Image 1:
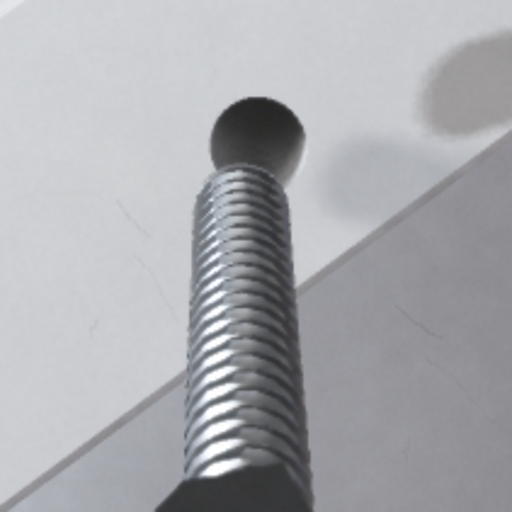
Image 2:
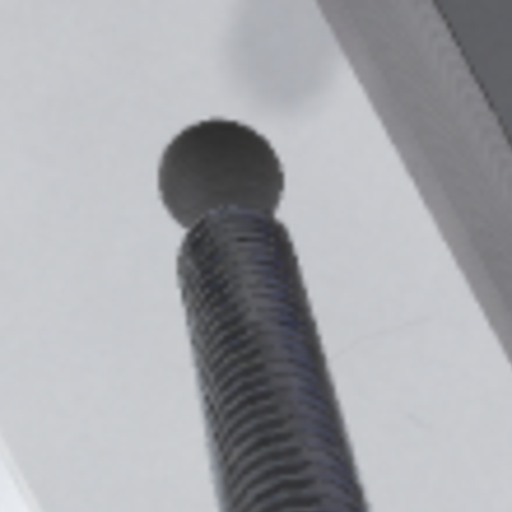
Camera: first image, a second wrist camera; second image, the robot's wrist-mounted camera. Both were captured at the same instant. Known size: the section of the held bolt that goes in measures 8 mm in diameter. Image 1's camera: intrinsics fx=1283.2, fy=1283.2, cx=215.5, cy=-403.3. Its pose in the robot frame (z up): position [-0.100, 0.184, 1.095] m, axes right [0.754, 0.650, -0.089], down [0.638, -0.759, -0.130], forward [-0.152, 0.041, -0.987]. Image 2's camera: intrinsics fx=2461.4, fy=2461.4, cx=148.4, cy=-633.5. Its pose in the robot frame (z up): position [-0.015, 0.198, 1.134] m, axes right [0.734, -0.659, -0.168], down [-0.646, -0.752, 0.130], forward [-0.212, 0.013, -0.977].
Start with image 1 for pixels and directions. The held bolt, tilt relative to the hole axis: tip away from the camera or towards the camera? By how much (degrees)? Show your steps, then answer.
If it were straight, the held bolt would be seen about 22° from end-on
It's seen about 31° from end-on
Its tail end leans 31 - 22 = 9° away from the camera, so its tip points towards the camera
So: 9 deg towards
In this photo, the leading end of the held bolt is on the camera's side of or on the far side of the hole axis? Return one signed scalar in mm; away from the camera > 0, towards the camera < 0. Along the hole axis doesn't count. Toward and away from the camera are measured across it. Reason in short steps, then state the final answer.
Image 1: tip at (241, 206), hole at (258, 146)
Image 2: tip at (235, 260), hole at (220, 180)
Let g be the gap along the axis, d the offset away from image 1's camera, and s the offset to the right in image 1
s ≈ -1.3 mm
In image 1 it looks 4.6 mm out along the axis: 0.34 g + 0.94 d + 0.01 s = 4.6
In image 2 it looks 4.7 mm out along the axis: 0.4 g + 0.03 d - 0.92 s = 4.7
Solving: g = 8.6 mm, d = 1.8 mm
So: 1.8
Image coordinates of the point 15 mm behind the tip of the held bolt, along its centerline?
(243, 327)
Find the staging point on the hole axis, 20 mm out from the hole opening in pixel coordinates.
(256, 245)
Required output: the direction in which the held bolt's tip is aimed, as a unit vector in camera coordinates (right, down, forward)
[0.01, -0.10, 1.00]
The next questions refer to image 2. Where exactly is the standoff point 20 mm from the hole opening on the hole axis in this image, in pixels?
(199, 318)
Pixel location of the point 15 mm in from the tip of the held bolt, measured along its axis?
(261, 372)
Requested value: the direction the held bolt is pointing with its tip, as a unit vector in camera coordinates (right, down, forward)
[-0.07, -0.08, 0.99]
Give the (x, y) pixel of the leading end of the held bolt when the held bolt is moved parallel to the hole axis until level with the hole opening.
(243, 203)
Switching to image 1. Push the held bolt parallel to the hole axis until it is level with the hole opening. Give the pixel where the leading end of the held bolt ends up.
(243, 166)
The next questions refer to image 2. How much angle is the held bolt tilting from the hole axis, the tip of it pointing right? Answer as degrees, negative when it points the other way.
-9
